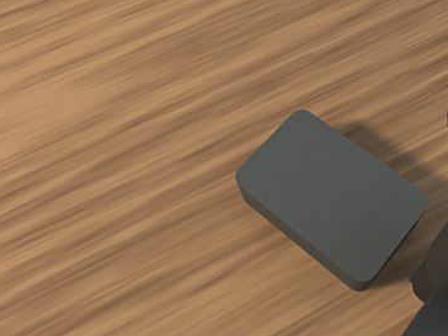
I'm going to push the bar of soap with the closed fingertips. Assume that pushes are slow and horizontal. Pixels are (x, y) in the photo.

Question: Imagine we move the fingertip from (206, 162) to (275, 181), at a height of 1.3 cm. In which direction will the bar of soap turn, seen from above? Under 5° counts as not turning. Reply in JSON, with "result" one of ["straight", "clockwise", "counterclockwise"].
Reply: {"result": "straight"}
